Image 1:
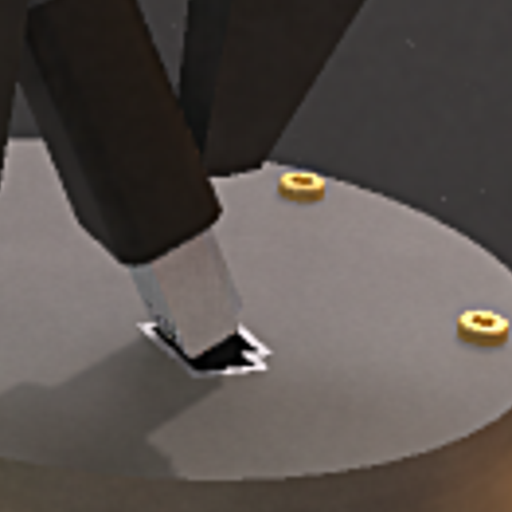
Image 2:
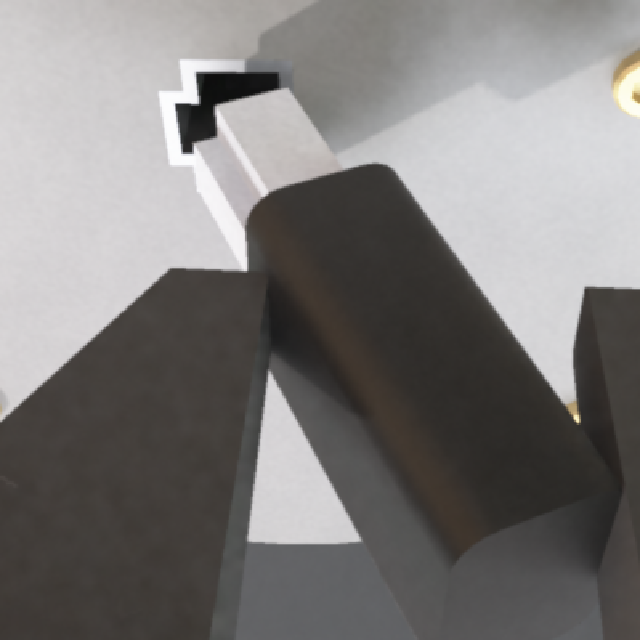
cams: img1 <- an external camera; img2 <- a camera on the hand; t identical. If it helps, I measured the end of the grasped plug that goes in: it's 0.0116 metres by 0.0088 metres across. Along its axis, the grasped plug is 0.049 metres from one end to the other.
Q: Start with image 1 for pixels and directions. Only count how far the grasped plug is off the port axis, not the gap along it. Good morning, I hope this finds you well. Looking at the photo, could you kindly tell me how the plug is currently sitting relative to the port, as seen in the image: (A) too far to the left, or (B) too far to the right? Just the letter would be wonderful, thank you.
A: A
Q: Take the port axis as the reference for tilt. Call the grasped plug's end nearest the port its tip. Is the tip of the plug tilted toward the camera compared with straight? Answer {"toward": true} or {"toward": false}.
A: {"toward": false}
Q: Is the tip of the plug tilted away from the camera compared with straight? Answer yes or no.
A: yes
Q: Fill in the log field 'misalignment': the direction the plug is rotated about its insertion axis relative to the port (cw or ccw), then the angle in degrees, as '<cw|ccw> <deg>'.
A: cw 2
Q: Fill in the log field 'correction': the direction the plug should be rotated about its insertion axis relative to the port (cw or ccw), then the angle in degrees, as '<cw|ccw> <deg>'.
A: ccw 2
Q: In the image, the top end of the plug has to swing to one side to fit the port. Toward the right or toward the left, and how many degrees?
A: Toward the right, 24°
